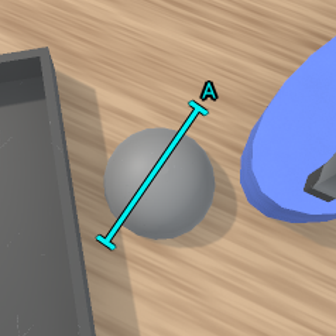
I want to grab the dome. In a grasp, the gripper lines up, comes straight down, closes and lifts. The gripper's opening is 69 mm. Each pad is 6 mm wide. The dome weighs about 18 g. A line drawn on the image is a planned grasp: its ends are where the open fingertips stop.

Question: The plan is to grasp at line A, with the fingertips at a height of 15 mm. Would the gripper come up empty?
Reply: Yes
